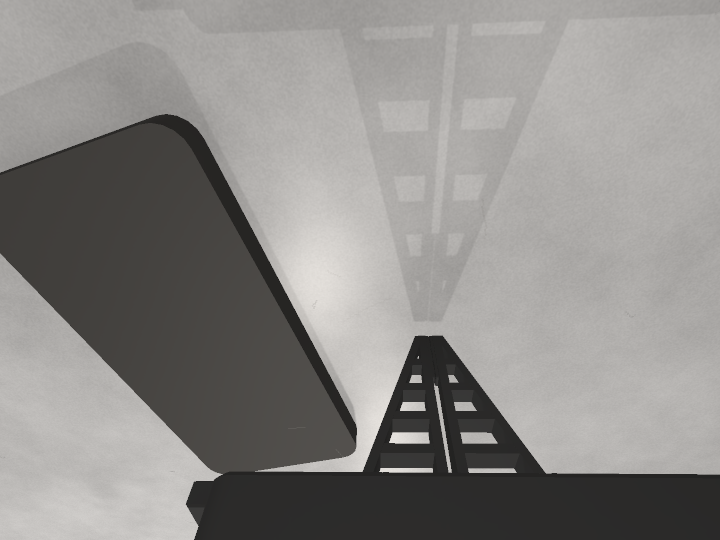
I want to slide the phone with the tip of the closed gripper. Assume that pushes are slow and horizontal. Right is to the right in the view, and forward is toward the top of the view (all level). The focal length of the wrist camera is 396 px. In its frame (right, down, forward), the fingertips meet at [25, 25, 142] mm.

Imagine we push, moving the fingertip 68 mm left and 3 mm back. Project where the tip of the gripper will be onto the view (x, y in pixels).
[240, 342]

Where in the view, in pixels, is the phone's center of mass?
[206, 346]

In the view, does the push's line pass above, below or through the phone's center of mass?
Through it

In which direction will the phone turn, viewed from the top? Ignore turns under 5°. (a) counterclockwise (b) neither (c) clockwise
b

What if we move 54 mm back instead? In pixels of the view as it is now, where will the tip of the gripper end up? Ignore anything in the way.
[416, 430]

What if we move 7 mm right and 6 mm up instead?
[451, 353]

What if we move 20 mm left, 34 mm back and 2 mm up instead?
[372, 404]

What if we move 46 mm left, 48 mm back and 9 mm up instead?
[306, 438]
